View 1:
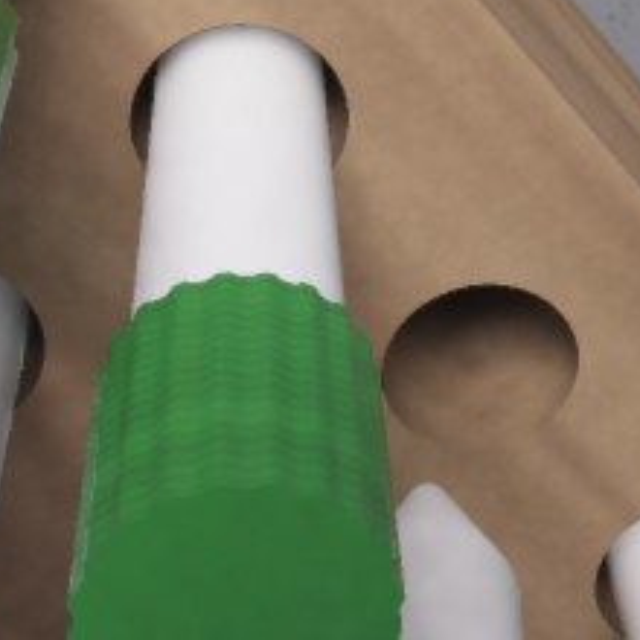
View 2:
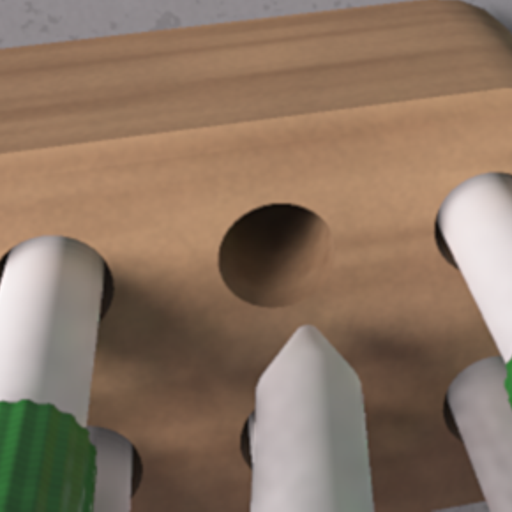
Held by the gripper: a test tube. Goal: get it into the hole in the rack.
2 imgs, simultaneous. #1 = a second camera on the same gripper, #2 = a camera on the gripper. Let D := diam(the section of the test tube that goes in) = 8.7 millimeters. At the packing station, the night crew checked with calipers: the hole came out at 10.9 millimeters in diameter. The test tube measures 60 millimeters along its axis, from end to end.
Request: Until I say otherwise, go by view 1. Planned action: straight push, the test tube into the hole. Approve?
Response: Not yet. Tilt the test tube's tail end 4 deg right and 5 deg to the far side, pivoting on its leading end. Shift the test tube 4 mm right and 4 mm to the near side. Then slide it straight in.
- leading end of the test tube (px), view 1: [427, 501]
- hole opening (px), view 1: [480, 368]
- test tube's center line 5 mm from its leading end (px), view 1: [429, 564]
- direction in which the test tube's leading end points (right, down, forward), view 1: [-0.06, -0.31, 0.95]
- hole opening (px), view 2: [277, 256]
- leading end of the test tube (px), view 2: [307, 335]
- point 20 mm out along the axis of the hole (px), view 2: [303, 402]
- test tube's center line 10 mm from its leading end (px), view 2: [309, 414]
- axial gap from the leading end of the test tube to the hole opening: 5 mm
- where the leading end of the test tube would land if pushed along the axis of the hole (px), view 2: [301, 306]
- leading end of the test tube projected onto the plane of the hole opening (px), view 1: [419, 445]
